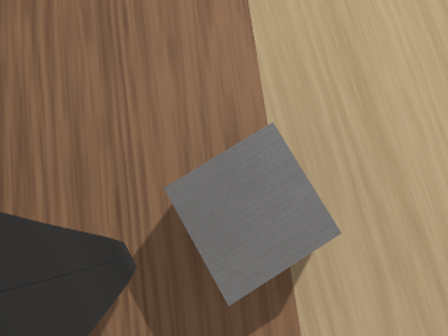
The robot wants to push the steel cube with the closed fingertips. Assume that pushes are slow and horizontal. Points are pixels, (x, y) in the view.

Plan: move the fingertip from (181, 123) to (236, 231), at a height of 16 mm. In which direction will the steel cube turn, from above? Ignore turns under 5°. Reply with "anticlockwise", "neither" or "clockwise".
anticlockwise
